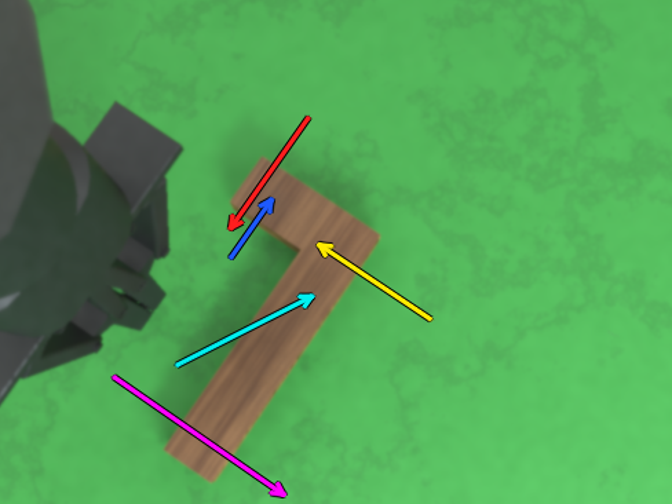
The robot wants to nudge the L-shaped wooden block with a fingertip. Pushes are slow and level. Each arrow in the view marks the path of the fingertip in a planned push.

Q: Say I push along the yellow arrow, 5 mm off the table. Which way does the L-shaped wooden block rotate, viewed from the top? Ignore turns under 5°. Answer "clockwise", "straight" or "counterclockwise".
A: counterclockwise
